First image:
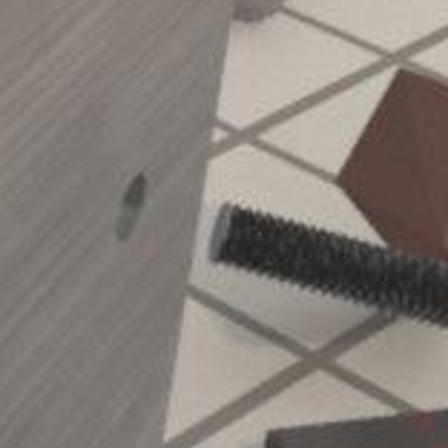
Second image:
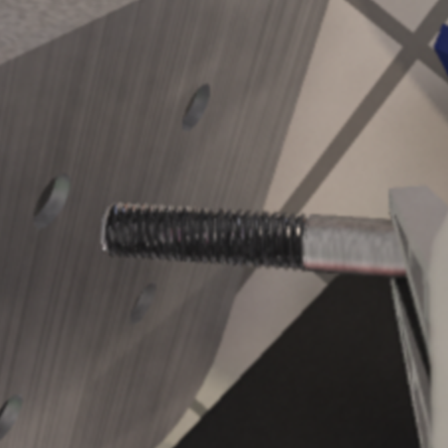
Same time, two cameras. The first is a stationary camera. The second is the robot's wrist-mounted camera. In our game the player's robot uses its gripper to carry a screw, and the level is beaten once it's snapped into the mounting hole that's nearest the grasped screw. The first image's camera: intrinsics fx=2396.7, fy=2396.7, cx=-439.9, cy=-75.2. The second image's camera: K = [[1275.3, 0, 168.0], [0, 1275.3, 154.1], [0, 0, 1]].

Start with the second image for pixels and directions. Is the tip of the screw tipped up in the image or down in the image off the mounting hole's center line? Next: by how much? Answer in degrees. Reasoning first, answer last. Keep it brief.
Tip at (111, 228)
30 mm back along its center line: (315, 243)
If it were straight, that would be at (293, 328)
The difference has a component of 85.0 px up in the image
At about 7.43 px/mm, that's 85.0 / 7.43 = 11.4 mm
Its tail end leans asin(11.4 / 30) = 22° that way, so its tip points down in the image
Answer: down, 22°
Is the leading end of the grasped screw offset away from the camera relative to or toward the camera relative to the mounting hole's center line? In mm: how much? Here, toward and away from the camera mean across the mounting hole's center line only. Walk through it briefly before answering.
The second image: tip at (111, 228), mounting hole at (52, 200)
The first image: tip at (217, 231), mounting hole at (131, 208)
Let g be the gap along the axis, d the offset away from the second image's camera, and s the offset downward in the second image
s ≈ -0.6 mm
In the second image it looks 9.3 mm out along the axis: 0.91 g + 0.4 d = 9.3
In the first image it looks -0.7 mm across the axis (down is positive): 1.0 d - 0.09 s = -0.7
Solving: g = 10.6 mm, d = -0.8 mm
Answer: toward, 0.8 mm
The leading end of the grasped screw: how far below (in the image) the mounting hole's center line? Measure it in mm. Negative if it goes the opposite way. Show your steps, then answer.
Tip at (111, 228), mounting hole at (52, 200)
Gap along the axis ≈ 10.5 mm
Pushed straight in, it lands at (52, 196)
Its miss has a component of 3.8 px up in the image
Scale that way ≈ 6.87 px/mm
Offset = 3.8 / 6.87 = 0.6 mm
Answer: -0.6
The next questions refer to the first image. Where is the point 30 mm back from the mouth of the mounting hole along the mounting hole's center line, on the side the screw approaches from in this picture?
(377, 291)
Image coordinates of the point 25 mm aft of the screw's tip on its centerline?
(427, 291)
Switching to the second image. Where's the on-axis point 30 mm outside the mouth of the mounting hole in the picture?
(226, 296)
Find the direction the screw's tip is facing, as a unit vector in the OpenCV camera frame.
[-0.93, -0.04, 0.36]
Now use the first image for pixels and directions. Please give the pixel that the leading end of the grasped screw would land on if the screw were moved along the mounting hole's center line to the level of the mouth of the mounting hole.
(134, 203)
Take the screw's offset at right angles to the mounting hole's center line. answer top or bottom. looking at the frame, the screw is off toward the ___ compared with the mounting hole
top
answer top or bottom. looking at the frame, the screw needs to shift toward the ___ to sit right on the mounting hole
bottom
